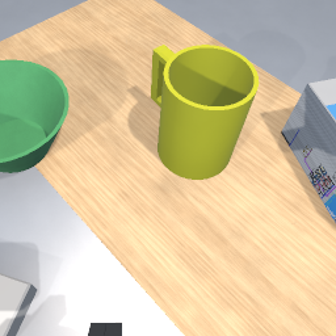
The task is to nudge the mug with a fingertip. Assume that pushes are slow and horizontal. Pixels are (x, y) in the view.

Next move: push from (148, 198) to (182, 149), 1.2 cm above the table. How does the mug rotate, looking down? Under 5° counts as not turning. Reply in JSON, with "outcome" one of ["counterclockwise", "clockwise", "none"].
{"outcome": "none"}
